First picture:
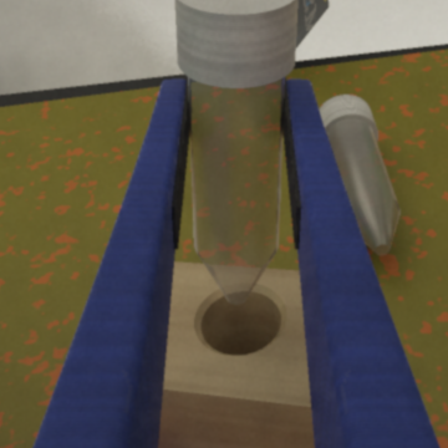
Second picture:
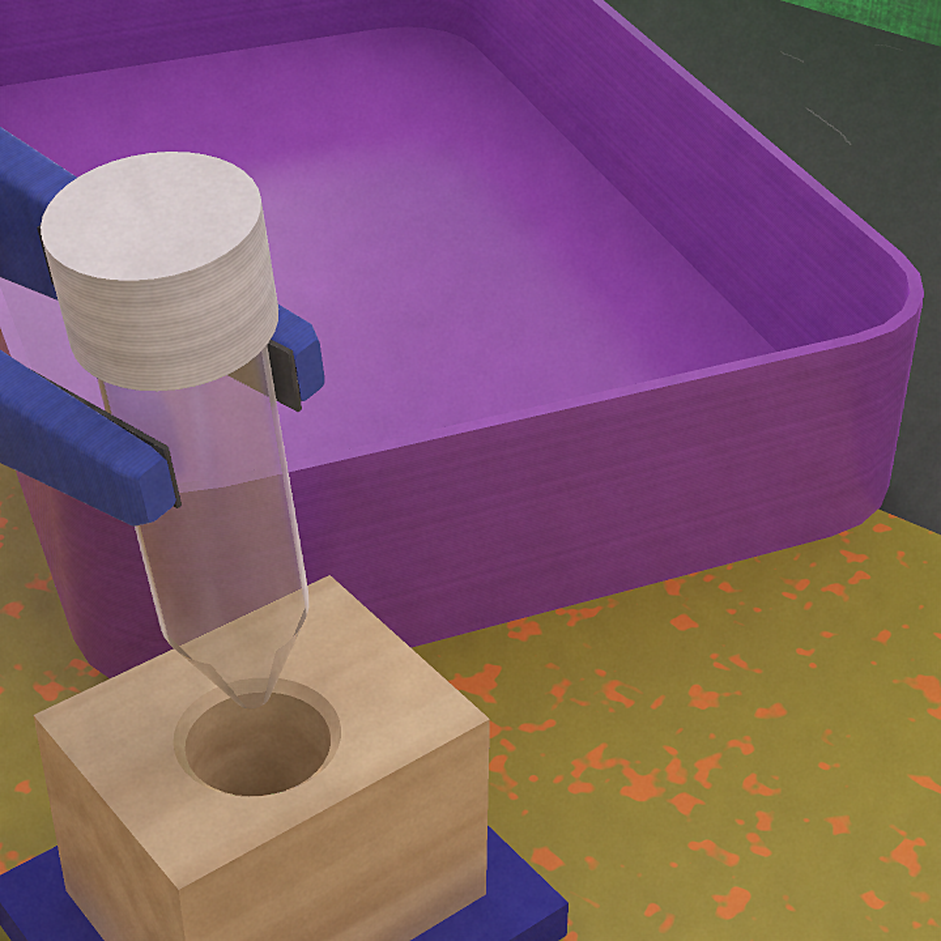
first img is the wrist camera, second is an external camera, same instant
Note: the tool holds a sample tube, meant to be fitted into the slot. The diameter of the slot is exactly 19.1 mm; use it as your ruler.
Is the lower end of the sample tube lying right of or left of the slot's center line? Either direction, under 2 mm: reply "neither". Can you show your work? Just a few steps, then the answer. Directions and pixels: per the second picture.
Tip at [252, 694], slot at [257, 734]
Gap along the axis ≈ 7.0 mm
Pushed straight in, it lands at [256, 733]
Its miss has a component of 1.4 px left
Scale that way ≈ 7.7 px/mm
Offset = 1.4 / 7.7 = 0.2 mm
=> neither
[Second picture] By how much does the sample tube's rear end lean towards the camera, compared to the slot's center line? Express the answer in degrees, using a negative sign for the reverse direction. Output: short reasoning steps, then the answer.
If it were straight, the sample tube would be seen about 47° from end-on
It's seen about 41° from end-on
Its rear end leans 47 - 41 = 6° closer to the camera, so its tip points farther from the camera
=> 6
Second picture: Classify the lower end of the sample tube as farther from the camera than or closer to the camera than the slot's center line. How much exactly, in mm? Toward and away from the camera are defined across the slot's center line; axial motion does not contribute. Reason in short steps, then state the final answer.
The second picture: tip at [252, 694], slot at [257, 734]
The first picture: tip at [236, 297], slot at [240, 317]
Let g be the gap along the axis, d the offset away from the second picture's camera, and s the offset to the right in the second picture
s ≈ -0.2 mm
In the second picture it looks 5.1 mm out along the axis: 0.71 g + 0.7 d = 5.1
In the first picture it looks 4.5 mm out along the axis: 0.67 g - 0.47 d + 0.57 s = 4.5
Solving: g = 7.0 mm, d = 0.2 mm
=> 0.2 mm farther
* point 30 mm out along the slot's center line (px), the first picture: [222, 219]
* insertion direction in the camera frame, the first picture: [0.13, 0.85, 0.51]
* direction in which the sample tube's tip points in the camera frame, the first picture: [0.00, 0.87, 0.49]
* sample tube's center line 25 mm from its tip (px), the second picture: [224, 559]
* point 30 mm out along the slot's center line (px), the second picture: [242, 557]
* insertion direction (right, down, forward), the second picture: [-0.01, 0.80, 0.60]
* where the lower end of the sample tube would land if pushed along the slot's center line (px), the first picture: [240, 318]
